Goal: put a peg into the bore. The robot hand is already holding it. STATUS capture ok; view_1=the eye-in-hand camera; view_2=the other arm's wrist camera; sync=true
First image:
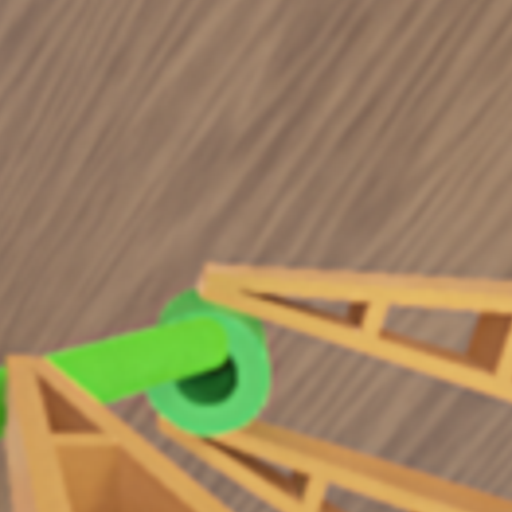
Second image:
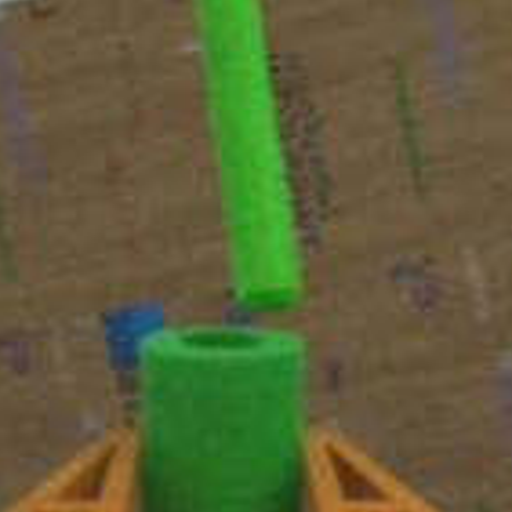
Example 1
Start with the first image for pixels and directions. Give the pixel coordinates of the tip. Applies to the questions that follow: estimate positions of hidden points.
(208, 340)
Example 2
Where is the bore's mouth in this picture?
(205, 374)
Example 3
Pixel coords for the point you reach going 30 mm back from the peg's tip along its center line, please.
(112, 369)
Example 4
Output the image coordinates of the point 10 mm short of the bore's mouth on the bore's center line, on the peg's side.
(204, 387)
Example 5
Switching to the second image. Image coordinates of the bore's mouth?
(221, 340)
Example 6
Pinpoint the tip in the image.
(270, 308)
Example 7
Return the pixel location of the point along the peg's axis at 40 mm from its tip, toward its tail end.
(229, 26)
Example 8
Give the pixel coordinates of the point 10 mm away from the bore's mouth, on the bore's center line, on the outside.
(221, 260)
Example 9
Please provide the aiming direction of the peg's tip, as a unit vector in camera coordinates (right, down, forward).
[0.13, 0.95, -0.29]
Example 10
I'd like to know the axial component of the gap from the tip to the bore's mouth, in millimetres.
3.8 mm
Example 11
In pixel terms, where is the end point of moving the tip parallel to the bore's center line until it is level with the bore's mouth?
(270, 338)
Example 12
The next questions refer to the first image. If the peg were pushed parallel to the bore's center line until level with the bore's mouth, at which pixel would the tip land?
(209, 336)
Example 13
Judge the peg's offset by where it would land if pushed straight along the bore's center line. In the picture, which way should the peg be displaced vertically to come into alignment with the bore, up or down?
Down
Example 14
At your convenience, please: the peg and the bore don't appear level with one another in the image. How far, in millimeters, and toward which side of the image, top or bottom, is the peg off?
Toward the top, 6.3 mm
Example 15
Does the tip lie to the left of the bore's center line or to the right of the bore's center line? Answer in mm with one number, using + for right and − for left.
+0.6
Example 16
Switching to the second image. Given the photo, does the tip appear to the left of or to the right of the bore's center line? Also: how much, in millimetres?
right, 6.1 mm
